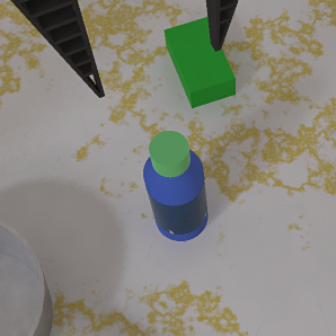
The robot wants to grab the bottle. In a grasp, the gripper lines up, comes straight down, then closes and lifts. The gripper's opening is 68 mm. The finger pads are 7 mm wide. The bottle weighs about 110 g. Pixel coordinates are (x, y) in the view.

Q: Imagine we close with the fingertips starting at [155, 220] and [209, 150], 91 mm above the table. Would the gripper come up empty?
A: Yes.
